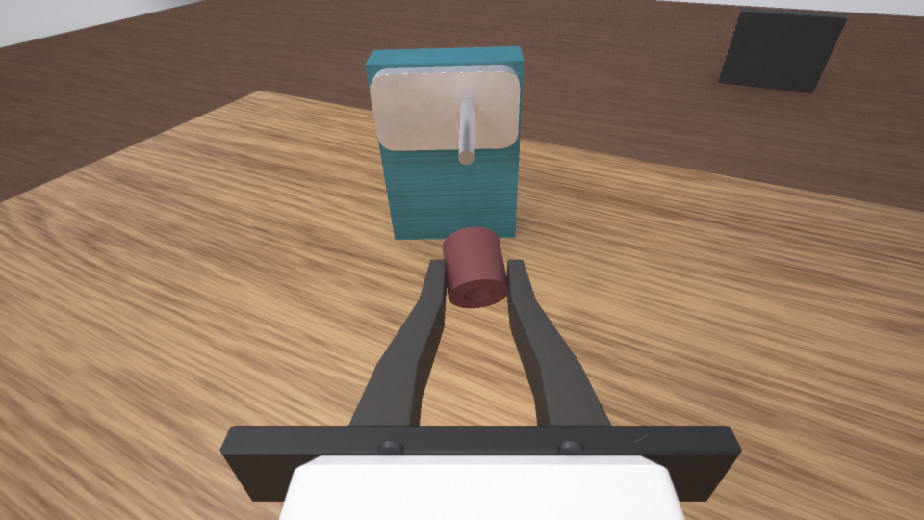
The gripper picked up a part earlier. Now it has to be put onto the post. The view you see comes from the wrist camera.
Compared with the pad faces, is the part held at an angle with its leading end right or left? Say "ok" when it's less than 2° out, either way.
Left

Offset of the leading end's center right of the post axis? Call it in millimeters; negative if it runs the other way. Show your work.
Leading end at (470, 243), post at (466, 157)
Gap along the axis ≈ 60.2 mm
Pushed straight on, it lands at (471, 157)
Its miss has a component of 4.7 px right
Scale that way ≈ 2.33 px/mm
Offset = 4.7 / 2.33 = 2.0 mm
=> 2.0

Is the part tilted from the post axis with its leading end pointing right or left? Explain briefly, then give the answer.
Leading end at (470, 243)
10 mm back along its center line: (474, 269)
If it were straight, that would be at (470, 263)
The difference has a component of 4.3 px right
At about 3.18 px/mm, that's 4.3 / 3.18 = 1.4 mm
Its tail end leans asin(1.4 / 10) = 8° that way, so its leading end points left
=> Left

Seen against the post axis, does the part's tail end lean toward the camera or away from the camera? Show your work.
Leading end at (470, 243)
10 mm back along its center line: (474, 269)
If it were straight, that would be at (470, 263)
The difference has a component of 7.4 px away from the camera
At about 2.42 px/mm, that's 7.4 / 2.42 = 3.1 mm
Its tail end leans asin(3.1 / 10) = 18° that way, so its leading end points toward the camera
=> Away

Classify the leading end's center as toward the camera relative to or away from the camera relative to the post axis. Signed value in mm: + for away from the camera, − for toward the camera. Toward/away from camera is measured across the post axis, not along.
-0.1

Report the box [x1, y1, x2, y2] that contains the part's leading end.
[442, 226, 498, 259]

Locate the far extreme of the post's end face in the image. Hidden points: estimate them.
(466, 164)

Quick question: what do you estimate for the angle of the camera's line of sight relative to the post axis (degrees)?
27

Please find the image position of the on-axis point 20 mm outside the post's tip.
(465, 181)

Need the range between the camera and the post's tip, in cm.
19.9 cm

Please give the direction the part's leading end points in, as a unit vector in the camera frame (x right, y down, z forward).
[-0.13, -0.85, 0.52]

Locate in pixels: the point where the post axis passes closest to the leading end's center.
(464, 243)
